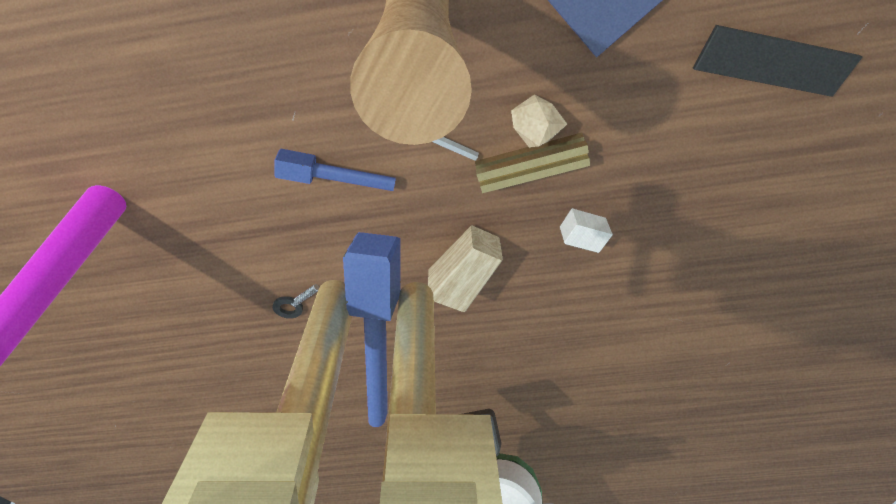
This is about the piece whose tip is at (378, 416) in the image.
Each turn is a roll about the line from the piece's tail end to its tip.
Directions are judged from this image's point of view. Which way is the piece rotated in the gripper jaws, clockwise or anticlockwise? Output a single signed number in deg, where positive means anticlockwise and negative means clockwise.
-10
